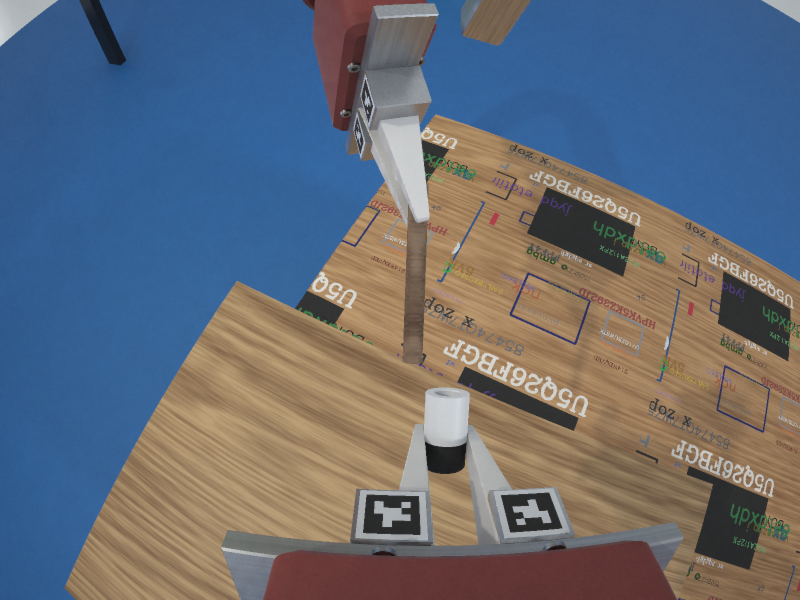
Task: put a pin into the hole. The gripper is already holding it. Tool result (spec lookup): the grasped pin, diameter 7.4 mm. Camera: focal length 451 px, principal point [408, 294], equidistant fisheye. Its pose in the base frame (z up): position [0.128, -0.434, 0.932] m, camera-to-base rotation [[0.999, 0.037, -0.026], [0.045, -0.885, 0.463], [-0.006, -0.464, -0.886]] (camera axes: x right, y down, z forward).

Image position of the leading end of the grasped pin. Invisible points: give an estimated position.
[412, 361]

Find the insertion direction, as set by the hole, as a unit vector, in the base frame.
[0.00, -0.87, -0.50]

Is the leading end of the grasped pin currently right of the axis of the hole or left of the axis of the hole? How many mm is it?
12 mm left

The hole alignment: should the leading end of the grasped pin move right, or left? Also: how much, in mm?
12 mm right

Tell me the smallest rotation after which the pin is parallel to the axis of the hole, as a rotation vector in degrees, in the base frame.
[0, 0, 0]

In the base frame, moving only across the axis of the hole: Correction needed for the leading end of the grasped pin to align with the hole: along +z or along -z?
+z

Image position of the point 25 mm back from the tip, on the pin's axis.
[414, 295]

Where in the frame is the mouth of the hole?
[447, 392]

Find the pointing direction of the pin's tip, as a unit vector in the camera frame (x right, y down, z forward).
[-0.04, 1.00, 0.04]

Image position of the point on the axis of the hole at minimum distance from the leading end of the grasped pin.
[448, 385]

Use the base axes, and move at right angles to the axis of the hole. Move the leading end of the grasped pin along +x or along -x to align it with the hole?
+x

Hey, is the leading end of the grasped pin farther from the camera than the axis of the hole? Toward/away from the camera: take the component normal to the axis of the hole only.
yes

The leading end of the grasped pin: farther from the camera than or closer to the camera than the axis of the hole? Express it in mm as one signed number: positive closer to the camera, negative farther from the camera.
-36

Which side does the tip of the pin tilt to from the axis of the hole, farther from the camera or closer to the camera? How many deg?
0.0°

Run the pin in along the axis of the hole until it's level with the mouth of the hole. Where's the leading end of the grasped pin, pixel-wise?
[412, 367]

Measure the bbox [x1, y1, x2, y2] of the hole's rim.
[435, 389, 460, 396]

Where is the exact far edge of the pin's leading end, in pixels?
[412, 360]

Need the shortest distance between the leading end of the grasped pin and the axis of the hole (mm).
38
